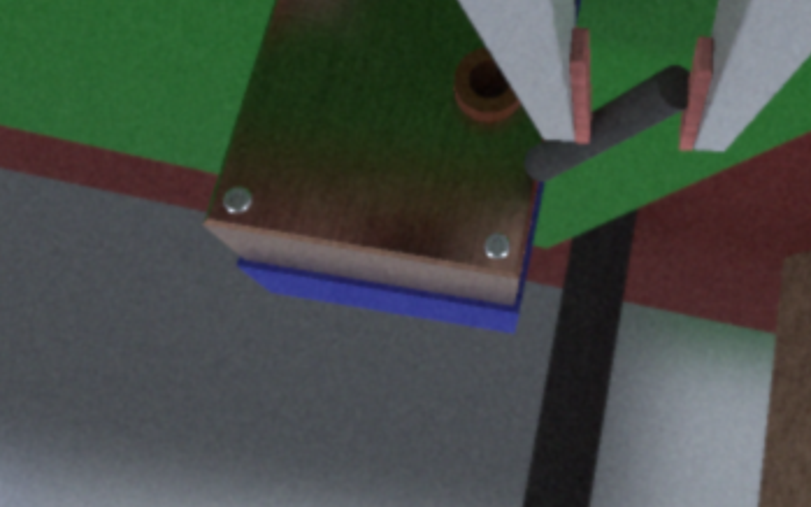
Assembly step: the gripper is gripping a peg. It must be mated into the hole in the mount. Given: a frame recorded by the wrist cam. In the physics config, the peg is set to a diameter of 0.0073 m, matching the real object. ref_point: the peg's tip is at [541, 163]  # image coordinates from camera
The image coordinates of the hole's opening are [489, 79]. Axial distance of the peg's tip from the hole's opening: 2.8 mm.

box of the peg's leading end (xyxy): [524, 145, 558, 181]
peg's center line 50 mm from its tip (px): [663, 94]
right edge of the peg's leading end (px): [558, 166]
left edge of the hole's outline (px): [468, 77]
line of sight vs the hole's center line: 19 degrees
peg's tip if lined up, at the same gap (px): [489, 75]
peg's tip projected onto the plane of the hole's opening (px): [541, 166]
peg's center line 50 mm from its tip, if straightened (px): [557, 82]

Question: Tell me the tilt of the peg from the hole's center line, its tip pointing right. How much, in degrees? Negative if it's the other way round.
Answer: -20

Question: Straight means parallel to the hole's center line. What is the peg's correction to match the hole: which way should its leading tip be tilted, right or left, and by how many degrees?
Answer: Right, 20 degrees

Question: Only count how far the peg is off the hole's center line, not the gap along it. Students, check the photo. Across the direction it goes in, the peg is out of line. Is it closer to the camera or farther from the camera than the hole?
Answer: Closer

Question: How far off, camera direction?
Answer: 17.5 mm too close to the camera.

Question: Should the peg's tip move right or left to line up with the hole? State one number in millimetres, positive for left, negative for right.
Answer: 11.8

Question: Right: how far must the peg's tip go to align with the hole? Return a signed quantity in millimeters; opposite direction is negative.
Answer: -11.8
